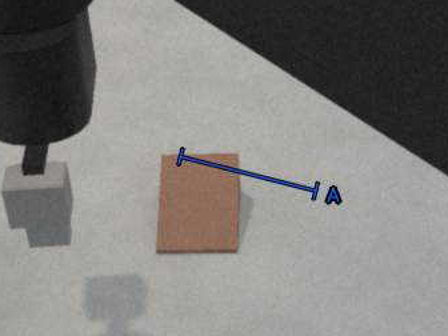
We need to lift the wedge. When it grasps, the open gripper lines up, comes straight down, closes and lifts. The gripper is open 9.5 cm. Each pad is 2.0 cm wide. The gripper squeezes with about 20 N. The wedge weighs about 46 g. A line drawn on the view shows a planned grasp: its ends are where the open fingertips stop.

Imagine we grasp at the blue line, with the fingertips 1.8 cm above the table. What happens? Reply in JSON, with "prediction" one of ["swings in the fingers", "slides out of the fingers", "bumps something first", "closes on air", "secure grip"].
{"prediction": "slides out of the fingers"}
